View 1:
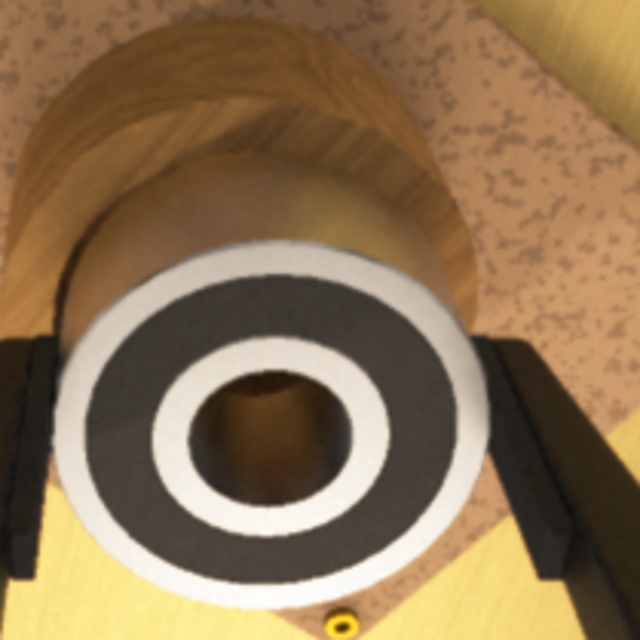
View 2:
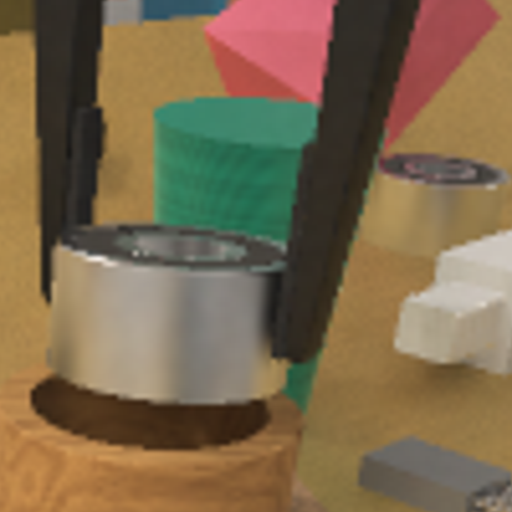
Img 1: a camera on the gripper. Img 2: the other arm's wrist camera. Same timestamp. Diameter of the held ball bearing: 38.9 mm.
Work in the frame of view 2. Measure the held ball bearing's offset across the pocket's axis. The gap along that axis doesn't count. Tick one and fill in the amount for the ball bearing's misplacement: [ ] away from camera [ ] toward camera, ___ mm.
Away from camera, 1 mm
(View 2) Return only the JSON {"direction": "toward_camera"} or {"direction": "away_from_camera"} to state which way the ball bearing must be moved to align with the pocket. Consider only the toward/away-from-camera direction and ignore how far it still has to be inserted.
{"direction": "toward_camera"}
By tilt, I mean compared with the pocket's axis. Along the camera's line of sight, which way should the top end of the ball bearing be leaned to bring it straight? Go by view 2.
Toward the camera
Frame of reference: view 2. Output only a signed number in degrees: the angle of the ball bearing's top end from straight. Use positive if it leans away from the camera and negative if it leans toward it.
5
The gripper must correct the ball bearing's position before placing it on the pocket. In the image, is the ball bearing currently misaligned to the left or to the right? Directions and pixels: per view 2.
To the right
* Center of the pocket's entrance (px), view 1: (240, 322)
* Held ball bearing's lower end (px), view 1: (255, 334)
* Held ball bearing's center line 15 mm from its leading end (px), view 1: (267, 416)
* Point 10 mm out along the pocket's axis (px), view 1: (249, 378)
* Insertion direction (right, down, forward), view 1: [-0.04, -0.54, 0.84]
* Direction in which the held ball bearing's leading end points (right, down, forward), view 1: [0.00, -0.48, 0.88]
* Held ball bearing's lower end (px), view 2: (165, 370)
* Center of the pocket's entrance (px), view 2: (149, 404)
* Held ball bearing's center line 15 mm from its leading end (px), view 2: (177, 272)
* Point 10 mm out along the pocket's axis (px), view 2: (156, 343)
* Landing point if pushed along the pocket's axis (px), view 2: (161, 402)
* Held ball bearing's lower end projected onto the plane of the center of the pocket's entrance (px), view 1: (250, 305)
